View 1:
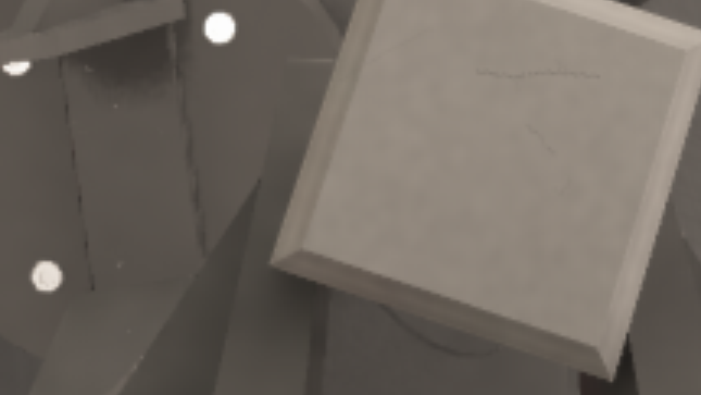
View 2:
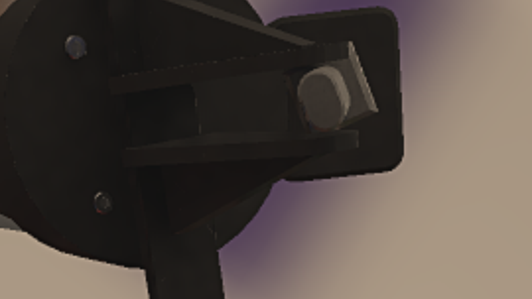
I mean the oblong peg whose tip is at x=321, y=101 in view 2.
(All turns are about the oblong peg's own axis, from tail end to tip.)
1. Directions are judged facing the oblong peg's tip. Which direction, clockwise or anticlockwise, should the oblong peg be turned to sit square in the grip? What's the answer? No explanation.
Clockwise
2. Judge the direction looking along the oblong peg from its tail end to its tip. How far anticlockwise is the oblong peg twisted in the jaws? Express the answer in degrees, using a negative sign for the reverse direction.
-15.5
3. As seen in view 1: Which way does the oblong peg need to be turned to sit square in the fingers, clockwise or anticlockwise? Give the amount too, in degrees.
15.5° anticlockwise
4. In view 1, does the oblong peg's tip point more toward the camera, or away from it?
Away
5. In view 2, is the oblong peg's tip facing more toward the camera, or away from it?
Toward
